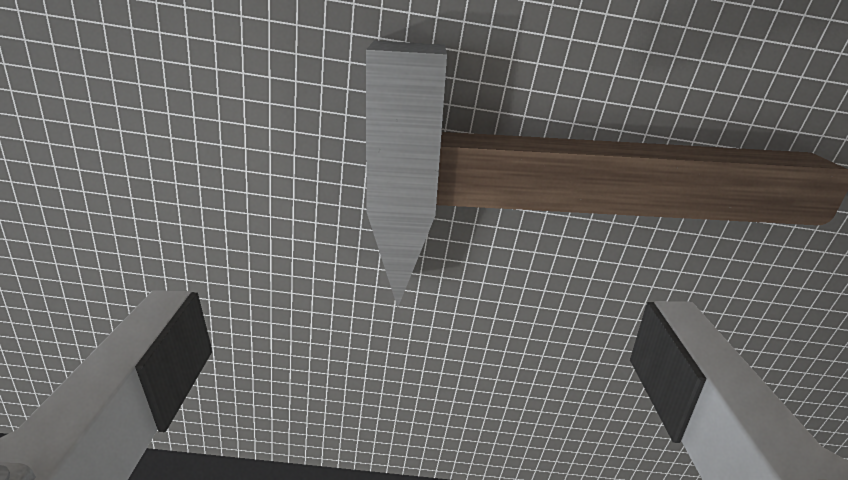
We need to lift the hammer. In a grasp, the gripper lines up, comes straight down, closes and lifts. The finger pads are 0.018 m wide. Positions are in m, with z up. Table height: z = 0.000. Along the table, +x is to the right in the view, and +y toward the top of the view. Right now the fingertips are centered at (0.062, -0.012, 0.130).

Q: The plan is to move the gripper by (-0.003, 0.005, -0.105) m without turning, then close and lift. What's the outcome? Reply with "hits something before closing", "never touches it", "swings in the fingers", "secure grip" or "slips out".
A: secure grip
